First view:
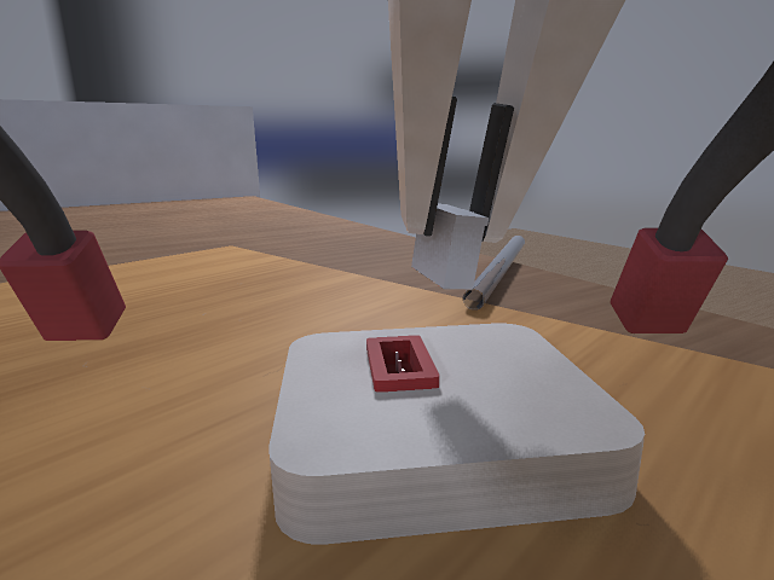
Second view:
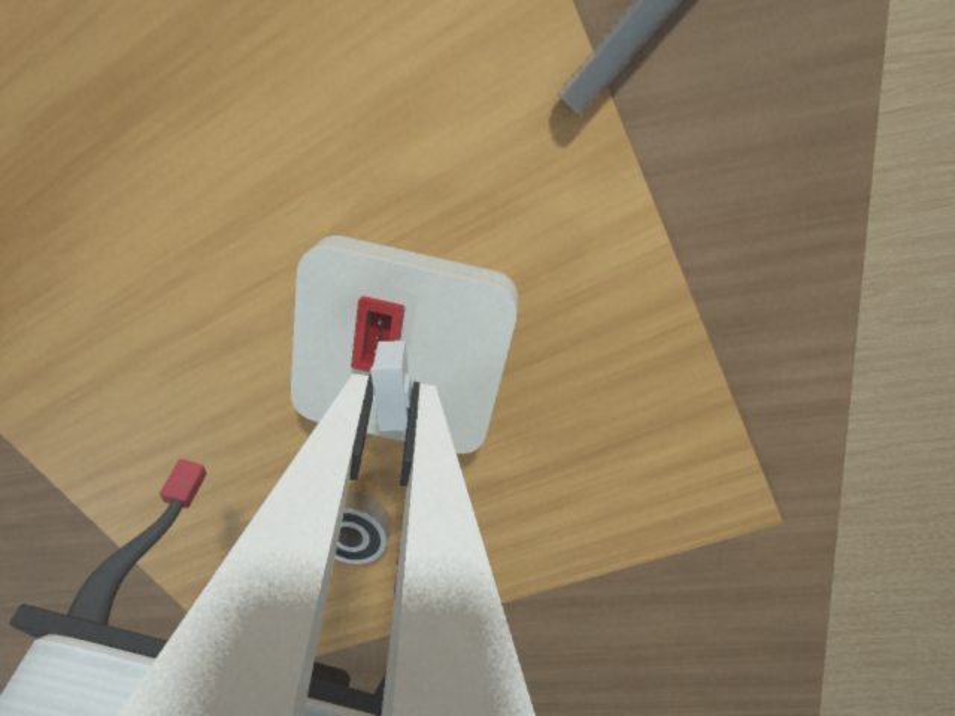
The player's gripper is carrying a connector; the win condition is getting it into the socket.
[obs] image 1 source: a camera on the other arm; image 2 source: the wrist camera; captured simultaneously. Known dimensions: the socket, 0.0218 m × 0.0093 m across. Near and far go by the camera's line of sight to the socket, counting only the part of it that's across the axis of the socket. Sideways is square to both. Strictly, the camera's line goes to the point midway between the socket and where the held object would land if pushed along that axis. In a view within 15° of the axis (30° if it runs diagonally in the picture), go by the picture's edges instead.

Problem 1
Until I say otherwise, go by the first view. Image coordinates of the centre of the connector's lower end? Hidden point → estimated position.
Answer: x=440, y=278
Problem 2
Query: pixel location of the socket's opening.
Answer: x=399, y=355
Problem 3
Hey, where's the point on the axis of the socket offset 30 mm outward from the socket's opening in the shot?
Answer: x=398, y=249
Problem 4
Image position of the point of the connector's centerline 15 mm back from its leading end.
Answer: x=449, y=223
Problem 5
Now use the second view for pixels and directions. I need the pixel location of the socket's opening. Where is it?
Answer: x=376, y=339
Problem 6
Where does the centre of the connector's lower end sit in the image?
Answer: x=395, y=368
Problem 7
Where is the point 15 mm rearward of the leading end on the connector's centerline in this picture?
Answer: x=391, y=393
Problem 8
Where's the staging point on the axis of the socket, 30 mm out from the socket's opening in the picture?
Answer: x=352, y=380
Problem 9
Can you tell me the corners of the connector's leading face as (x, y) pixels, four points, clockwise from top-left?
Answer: x=378, y=341, x=405, y=340, x=411, y=394, x=386, y=395
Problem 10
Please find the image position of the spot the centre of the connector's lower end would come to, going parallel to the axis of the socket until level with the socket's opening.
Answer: x=408, y=340
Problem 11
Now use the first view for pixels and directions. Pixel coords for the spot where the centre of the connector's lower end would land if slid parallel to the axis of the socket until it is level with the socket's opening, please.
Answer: x=439, y=349
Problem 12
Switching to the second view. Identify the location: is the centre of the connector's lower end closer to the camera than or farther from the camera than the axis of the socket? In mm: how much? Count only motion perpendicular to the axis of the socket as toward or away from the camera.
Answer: closer, 6 mm
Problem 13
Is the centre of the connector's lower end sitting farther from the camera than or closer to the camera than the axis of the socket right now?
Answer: closer
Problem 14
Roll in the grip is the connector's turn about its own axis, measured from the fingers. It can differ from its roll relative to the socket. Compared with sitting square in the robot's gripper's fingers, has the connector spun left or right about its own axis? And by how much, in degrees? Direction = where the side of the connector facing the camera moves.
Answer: left, 13.3 degrees
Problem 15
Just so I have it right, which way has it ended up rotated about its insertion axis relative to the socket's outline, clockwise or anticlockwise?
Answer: Anticlockwise
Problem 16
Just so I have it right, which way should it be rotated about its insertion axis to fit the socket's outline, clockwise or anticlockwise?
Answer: Clockwise
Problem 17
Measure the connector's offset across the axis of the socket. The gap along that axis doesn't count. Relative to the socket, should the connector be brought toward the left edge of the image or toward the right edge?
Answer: It should be brought toward the left edge.
